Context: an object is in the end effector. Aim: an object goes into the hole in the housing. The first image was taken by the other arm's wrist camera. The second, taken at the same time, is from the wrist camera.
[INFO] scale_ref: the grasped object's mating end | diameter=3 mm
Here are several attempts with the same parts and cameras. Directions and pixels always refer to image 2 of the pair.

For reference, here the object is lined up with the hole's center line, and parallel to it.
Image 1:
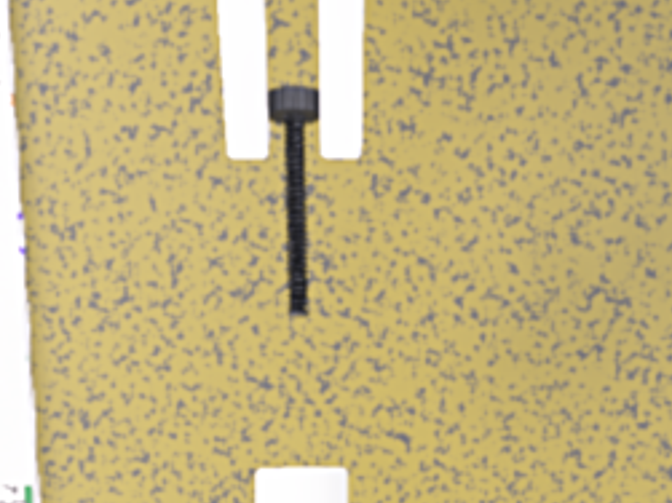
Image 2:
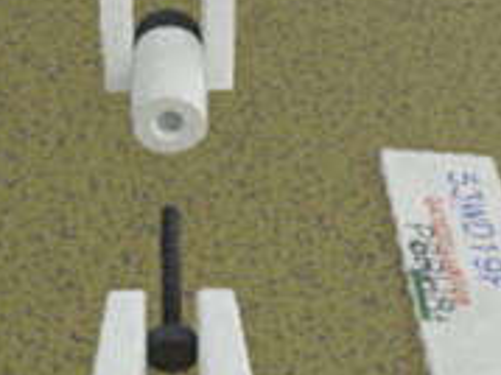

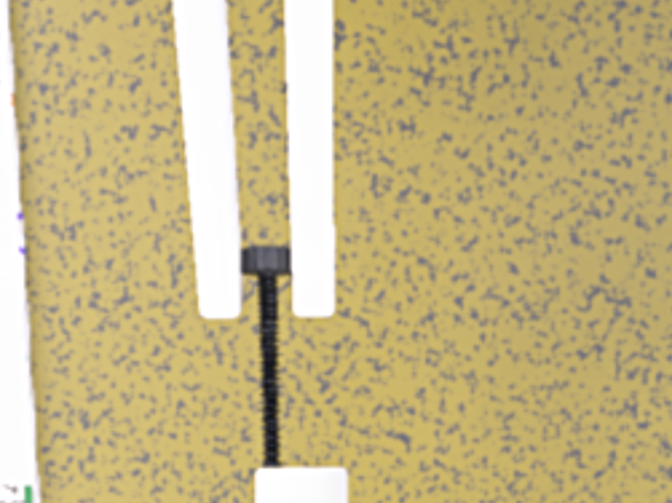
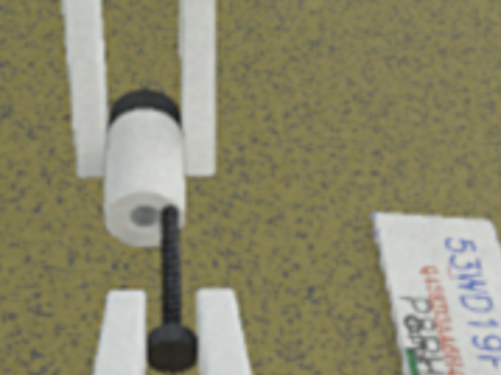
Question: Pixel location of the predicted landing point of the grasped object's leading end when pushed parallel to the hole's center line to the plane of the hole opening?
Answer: (170, 209)
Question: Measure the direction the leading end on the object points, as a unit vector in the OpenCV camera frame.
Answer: [-0.03, -0.73, 0.68]
